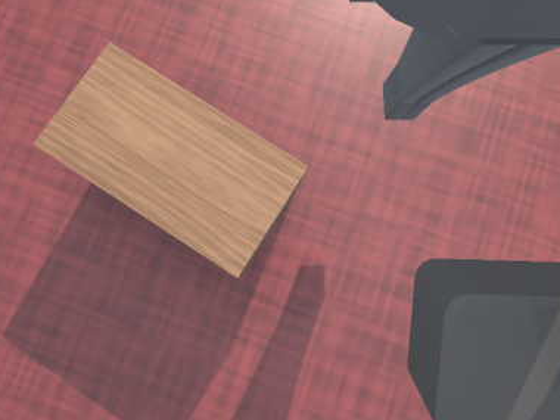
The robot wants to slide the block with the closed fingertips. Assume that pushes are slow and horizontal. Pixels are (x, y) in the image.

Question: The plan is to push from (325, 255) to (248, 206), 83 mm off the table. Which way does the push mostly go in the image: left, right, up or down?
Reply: left

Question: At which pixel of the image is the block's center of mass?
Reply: (184, 172)

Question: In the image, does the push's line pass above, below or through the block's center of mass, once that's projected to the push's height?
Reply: Through it

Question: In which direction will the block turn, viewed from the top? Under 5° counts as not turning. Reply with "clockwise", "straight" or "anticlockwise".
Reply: straight
